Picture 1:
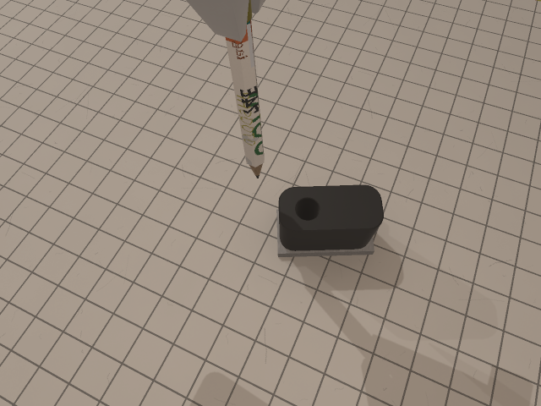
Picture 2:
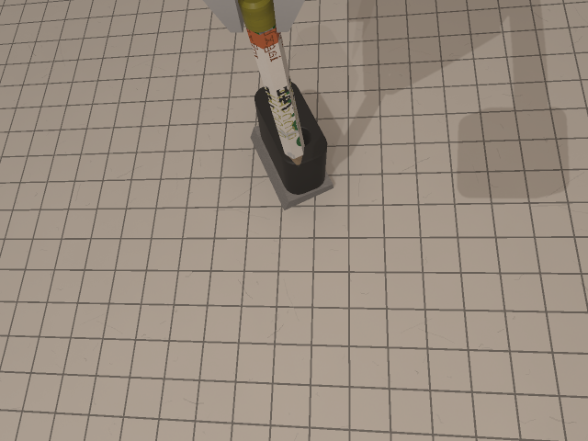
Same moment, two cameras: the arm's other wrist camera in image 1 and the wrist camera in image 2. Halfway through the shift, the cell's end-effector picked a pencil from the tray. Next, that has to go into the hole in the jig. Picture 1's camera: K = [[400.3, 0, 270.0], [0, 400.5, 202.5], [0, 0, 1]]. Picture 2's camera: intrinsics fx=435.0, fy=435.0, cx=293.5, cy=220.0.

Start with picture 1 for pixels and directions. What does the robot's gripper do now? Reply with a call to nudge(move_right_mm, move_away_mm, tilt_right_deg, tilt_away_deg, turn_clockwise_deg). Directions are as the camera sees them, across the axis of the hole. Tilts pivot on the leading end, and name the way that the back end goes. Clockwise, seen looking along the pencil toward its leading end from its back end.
nudge(26.4, -10.4, 1, -6, 0)
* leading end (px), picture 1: (257, 177)
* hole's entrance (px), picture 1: (307, 208)
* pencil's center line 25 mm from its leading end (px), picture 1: (254, 148)
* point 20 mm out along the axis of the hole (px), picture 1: (309, 194)
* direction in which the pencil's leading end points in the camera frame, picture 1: [0.04, 0.48, 0.88]
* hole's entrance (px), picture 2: (299, 136)
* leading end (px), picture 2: (299, 166)
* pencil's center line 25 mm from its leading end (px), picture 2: (292, 140)
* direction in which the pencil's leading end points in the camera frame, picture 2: [0.13, 0.33, 0.93]
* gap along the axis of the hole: 17.5 mm
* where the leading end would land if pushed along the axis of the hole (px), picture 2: (299, 182)
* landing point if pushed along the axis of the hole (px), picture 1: (259, 191)

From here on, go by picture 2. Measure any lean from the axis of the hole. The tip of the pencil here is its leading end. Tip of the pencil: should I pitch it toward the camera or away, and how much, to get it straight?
Toward, 3°

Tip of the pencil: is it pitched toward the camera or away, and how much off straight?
Away, 3°
